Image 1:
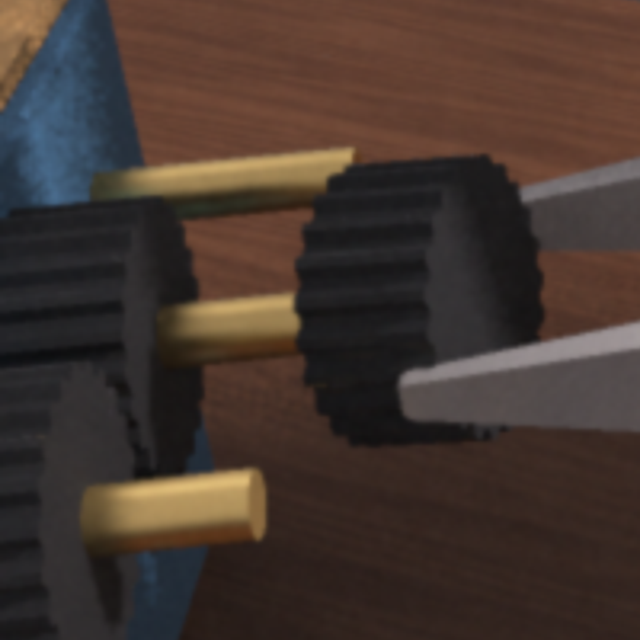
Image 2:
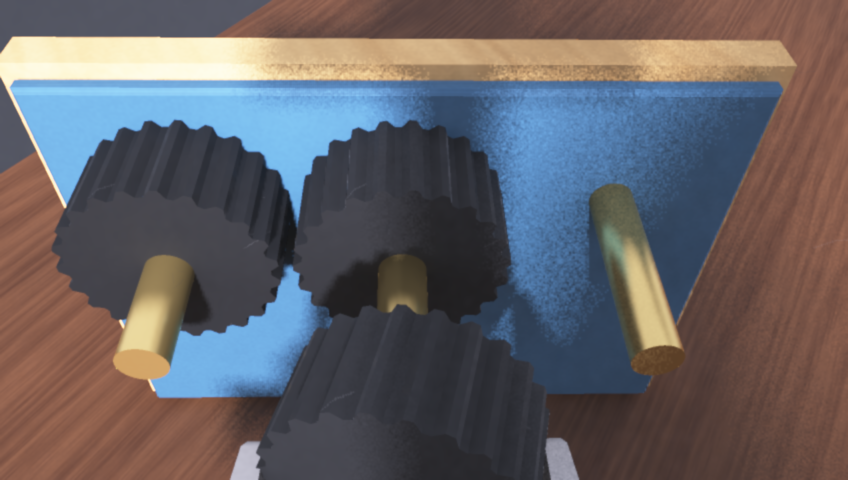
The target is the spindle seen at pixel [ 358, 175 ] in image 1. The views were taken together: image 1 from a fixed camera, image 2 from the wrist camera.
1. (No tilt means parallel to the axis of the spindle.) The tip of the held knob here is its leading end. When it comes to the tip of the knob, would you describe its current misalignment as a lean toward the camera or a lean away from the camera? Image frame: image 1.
Away
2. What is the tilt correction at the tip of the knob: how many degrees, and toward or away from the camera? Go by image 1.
15° toward the camera
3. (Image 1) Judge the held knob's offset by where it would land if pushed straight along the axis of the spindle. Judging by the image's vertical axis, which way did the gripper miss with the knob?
Down
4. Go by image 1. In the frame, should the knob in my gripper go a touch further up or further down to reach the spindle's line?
up
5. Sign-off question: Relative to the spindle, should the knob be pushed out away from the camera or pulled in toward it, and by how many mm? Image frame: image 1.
Out away from the camera, 29.3 mm
